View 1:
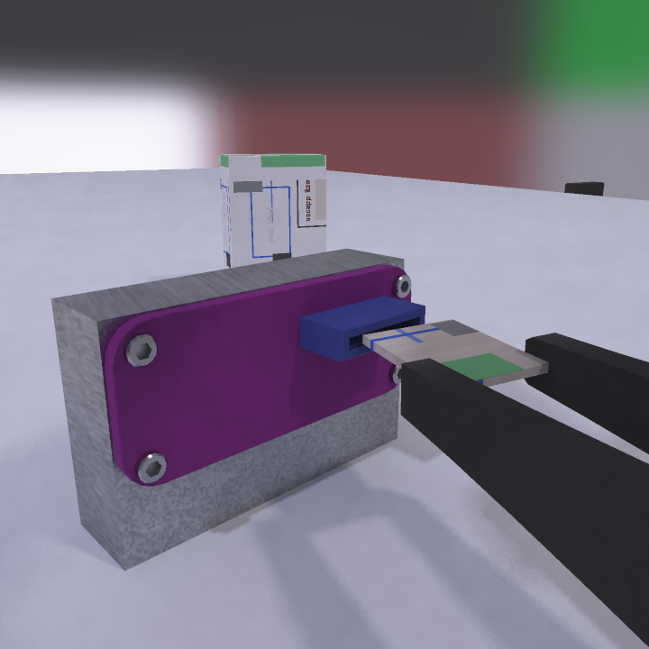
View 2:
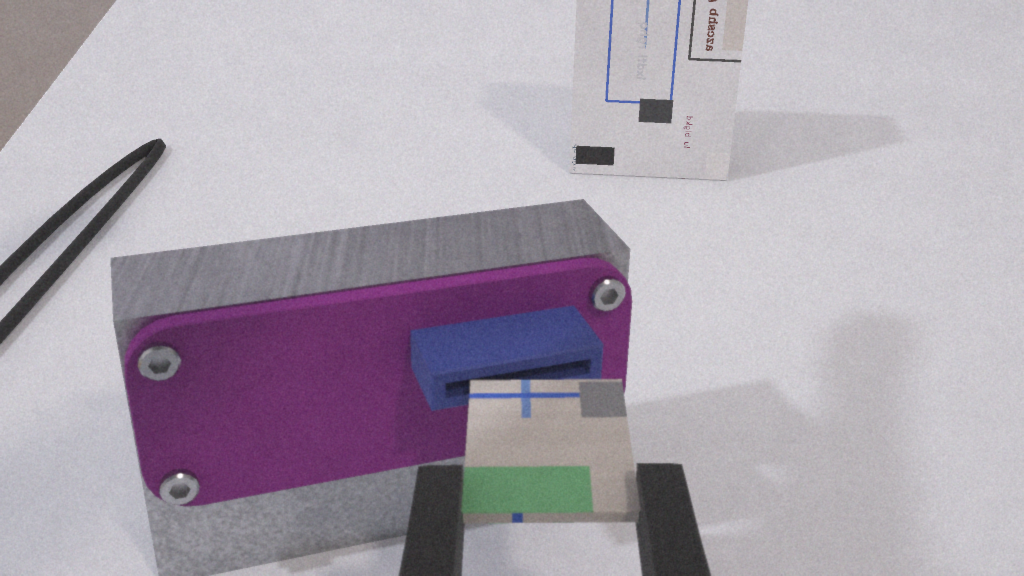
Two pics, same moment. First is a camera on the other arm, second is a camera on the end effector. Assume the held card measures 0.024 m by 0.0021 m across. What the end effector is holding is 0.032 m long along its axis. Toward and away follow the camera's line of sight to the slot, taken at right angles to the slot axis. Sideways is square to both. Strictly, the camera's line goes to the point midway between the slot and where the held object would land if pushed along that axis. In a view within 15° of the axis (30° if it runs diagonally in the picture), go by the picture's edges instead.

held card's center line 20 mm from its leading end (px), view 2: (548, 462)
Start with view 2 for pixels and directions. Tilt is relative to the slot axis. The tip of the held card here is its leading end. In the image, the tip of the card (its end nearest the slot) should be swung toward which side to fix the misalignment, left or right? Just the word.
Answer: left
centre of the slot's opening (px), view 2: (519, 378)
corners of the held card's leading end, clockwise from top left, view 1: (362, 334), (452, 319), (451, 327), (362, 343)
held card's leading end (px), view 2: (546, 384)
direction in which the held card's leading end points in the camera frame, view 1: [-0.41, -0.27, 0.87]
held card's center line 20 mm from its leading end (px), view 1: (460, 358)
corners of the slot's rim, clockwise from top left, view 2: (445, 383), (591, 358), (590, 373), (445, 398)
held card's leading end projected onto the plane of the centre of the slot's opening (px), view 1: (395, 327)
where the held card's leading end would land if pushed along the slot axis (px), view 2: (537, 371)
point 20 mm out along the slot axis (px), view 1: (458, 353)
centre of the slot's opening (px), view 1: (386, 332)
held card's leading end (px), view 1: (408, 330)
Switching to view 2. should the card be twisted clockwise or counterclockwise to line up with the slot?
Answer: clockwise
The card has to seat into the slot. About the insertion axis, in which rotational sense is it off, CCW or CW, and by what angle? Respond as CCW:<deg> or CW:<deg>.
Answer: CCW:2
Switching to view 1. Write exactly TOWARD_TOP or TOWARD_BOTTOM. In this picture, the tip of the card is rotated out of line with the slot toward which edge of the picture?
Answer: TOWARD_TOP
